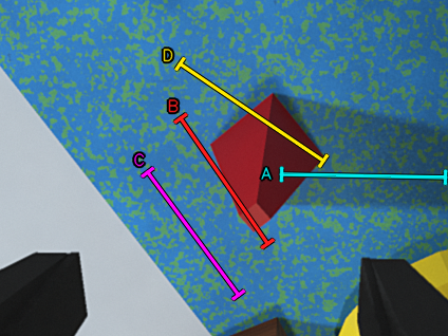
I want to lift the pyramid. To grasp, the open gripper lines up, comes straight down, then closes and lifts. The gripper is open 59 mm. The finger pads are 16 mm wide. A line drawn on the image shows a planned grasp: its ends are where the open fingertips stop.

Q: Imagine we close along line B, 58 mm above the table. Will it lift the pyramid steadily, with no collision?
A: Yes.
